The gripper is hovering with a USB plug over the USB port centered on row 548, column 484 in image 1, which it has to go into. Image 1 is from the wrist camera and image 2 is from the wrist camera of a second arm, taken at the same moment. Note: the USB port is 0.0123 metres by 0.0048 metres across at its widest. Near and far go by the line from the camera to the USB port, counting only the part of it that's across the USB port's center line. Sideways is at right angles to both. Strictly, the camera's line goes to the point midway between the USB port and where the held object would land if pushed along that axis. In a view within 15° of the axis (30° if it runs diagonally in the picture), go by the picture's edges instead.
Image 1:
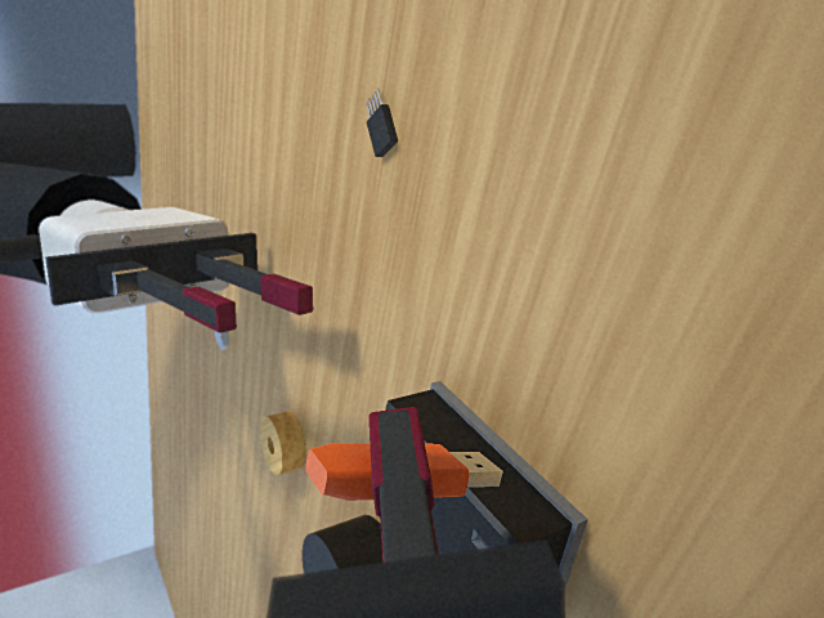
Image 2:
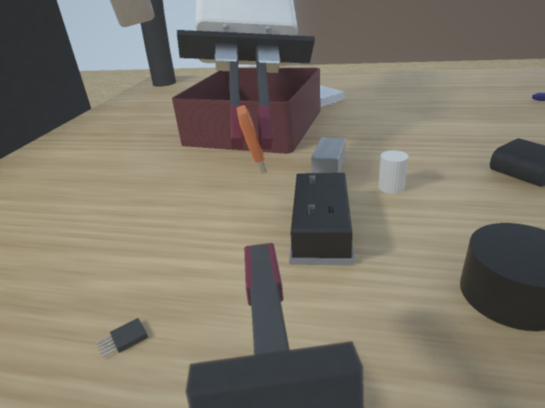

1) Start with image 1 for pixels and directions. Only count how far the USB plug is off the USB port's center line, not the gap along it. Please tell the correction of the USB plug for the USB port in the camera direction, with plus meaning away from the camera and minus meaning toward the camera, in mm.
+29.7 mm
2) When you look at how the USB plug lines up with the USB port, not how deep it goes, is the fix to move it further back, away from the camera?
Yes
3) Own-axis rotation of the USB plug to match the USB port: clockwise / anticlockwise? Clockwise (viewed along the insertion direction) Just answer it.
Clockwise
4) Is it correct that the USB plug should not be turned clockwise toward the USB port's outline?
No
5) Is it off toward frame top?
Yes
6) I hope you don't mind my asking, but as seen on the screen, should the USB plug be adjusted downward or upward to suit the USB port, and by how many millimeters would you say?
Downward, 19.8 mm
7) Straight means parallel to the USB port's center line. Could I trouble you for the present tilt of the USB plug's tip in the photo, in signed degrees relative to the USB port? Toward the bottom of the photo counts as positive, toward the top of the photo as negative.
+14°
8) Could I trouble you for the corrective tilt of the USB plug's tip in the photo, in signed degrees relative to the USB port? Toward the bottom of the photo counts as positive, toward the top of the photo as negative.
-14°
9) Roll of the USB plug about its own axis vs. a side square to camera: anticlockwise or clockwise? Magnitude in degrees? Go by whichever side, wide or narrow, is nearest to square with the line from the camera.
26° clockwise
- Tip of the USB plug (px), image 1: (489, 468)
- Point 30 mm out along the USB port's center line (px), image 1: (399, 584)
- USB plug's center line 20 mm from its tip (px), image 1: (425, 469)
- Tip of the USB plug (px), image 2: (263, 169)
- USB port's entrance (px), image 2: (311, 179)
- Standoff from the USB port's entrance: 8.0 mm
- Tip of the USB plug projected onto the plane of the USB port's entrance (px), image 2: (264, 178)
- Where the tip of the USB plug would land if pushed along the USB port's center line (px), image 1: (511, 460)
